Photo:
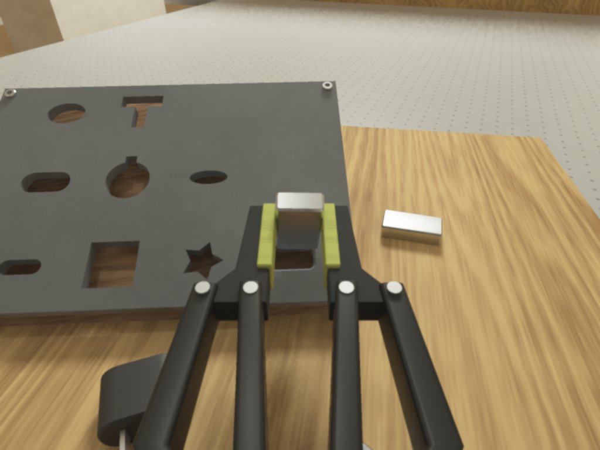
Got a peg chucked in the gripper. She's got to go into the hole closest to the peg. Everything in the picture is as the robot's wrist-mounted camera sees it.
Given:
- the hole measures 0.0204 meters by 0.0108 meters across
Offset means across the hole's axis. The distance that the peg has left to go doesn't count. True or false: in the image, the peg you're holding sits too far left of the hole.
False
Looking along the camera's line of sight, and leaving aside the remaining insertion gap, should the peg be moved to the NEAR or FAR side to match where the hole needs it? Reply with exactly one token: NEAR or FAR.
NEAR
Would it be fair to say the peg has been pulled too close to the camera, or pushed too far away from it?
pushed
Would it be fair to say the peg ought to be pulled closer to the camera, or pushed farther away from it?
pulled
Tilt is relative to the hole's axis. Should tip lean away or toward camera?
away
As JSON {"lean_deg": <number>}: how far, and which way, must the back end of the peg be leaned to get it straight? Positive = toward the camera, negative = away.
{"lean_deg": 2}
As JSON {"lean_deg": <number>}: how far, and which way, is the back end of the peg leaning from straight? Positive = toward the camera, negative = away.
{"lean_deg": -2}
